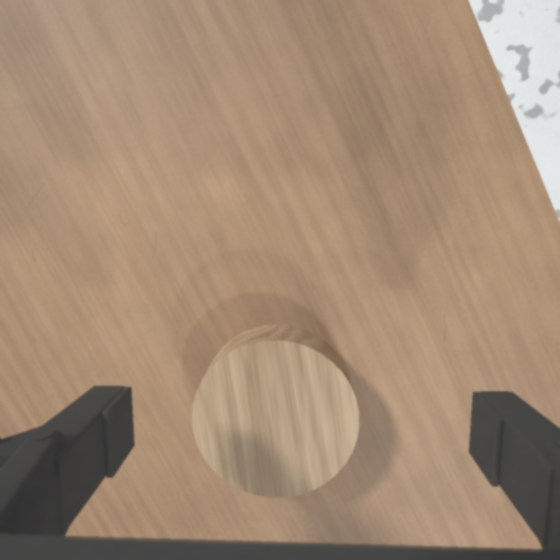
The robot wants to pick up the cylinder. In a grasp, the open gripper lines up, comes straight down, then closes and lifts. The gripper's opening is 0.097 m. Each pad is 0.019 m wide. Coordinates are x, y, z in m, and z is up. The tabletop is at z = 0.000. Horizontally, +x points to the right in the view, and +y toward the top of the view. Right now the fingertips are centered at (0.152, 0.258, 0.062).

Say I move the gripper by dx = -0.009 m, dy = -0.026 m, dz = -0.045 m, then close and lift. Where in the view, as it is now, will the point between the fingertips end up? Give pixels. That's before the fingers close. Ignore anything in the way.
(277, 428)

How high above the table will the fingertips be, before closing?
0.017 m

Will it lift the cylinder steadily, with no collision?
Yes

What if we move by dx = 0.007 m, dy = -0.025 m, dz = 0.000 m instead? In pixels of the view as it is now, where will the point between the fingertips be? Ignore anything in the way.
(323, 498)

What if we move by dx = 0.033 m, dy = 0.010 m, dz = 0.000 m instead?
(415, 389)

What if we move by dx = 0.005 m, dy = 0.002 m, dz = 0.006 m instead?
(316, 424)

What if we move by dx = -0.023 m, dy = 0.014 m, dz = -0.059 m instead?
(242, 319)

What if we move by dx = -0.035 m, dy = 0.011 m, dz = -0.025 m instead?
(197, 354)

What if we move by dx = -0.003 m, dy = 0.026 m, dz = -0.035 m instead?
(291, 305)

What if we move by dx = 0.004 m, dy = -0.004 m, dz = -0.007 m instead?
(314, 420)

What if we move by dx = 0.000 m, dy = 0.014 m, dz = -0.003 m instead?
(299, 369)
